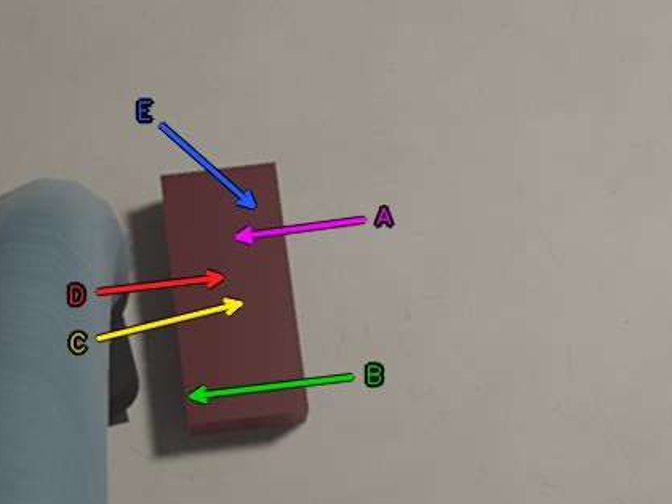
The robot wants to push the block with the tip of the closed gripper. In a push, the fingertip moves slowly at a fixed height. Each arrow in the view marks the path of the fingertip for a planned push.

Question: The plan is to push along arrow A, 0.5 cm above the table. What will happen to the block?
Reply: It slides, and turns counterclockwise by about 20° (seen from above).
